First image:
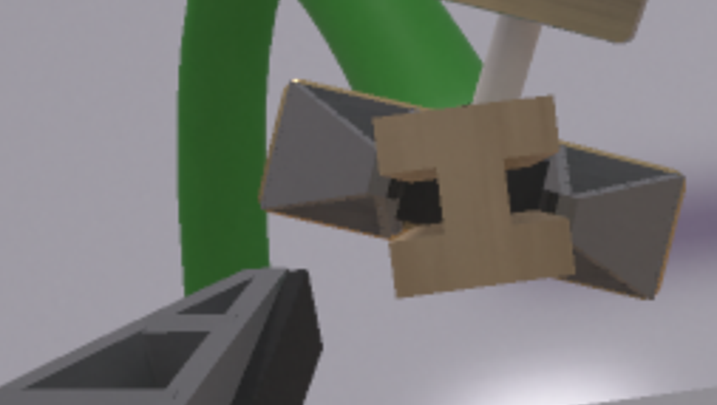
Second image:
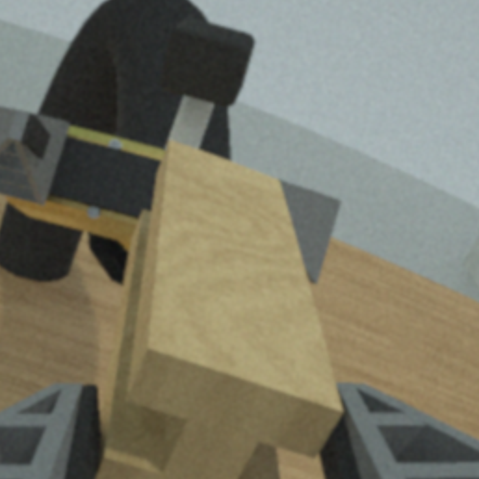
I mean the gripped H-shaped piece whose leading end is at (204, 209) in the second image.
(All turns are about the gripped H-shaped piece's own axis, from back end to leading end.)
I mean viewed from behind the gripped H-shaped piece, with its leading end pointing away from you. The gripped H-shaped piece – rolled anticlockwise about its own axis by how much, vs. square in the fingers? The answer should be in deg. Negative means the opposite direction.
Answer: -21
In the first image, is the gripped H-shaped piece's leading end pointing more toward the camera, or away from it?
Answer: toward
